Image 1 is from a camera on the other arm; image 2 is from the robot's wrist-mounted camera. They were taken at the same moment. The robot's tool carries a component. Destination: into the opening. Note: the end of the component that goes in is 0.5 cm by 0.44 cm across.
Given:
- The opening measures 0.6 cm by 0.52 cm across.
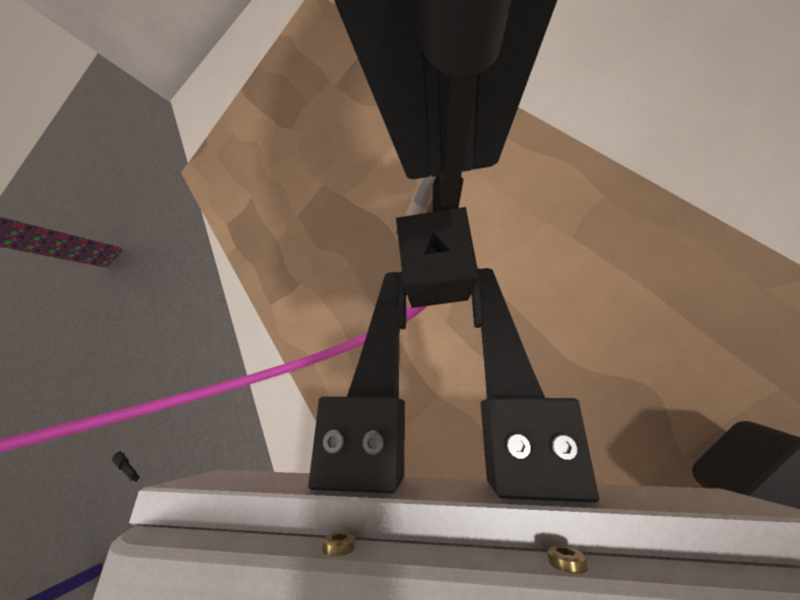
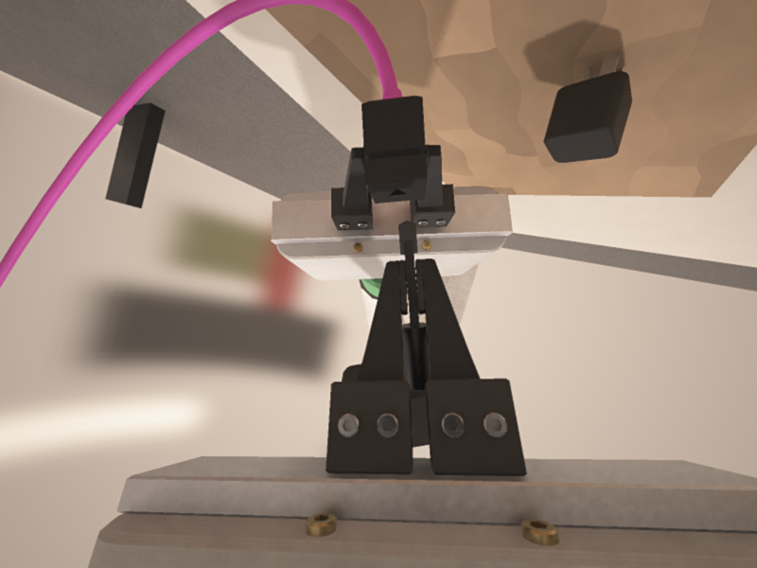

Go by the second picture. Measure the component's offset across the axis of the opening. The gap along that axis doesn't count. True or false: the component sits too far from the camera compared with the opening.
False

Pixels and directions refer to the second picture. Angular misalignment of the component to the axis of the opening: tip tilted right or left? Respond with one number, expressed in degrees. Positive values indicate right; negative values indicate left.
-1.2

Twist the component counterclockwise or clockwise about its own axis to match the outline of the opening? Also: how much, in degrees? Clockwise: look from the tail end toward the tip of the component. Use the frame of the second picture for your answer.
0.0°
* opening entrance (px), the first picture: (435, 245)
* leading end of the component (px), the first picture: (444, 203)
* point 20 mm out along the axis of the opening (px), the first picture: (435, 192)
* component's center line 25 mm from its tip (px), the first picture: (455, 72)
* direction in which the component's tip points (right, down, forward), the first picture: [0.08, 0.25, 0.96]
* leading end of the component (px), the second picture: (406, 222)
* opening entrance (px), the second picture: (397, 193)
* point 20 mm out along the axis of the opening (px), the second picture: (401, 259)
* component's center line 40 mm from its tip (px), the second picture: (417, 365)
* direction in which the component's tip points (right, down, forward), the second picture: [-0.07, -1.00, 0.03]
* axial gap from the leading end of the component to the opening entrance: 10.0 mm
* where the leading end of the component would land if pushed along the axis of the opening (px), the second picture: (404, 187)
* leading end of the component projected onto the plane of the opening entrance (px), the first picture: (442, 228)
